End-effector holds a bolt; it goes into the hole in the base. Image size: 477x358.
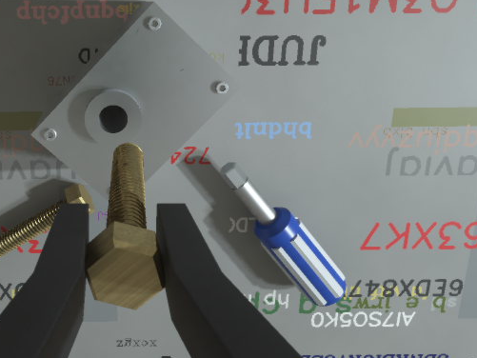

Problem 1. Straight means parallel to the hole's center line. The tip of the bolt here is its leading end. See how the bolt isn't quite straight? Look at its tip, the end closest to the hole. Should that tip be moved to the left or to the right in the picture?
Left

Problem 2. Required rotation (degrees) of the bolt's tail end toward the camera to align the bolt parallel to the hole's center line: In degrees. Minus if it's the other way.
+5

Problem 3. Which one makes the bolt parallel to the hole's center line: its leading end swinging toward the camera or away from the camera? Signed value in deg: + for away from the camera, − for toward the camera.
+5

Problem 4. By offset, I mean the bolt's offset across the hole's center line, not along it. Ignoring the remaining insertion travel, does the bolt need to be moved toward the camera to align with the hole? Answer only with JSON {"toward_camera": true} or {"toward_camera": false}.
{"toward_camera": true}

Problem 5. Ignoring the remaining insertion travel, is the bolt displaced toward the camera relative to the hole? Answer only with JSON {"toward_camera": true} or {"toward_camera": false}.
{"toward_camera": false}

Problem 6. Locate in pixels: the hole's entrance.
[113, 119]

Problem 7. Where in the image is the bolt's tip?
[128, 155]

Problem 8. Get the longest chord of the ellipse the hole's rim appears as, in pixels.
29 px

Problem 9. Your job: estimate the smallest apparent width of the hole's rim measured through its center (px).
28 px

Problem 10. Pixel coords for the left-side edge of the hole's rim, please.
[98, 120]

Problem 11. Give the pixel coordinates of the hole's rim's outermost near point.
[111, 105]

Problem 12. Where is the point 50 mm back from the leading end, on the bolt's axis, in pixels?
[125, 252]

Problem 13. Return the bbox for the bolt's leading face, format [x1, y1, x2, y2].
[113, 142, 142, 168]

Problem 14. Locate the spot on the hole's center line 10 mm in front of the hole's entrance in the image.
[113, 126]

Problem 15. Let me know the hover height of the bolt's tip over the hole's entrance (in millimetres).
22.0 mm

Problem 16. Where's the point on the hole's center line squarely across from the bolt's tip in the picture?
[113, 137]

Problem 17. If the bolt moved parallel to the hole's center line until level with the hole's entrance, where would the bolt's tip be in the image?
[125, 135]
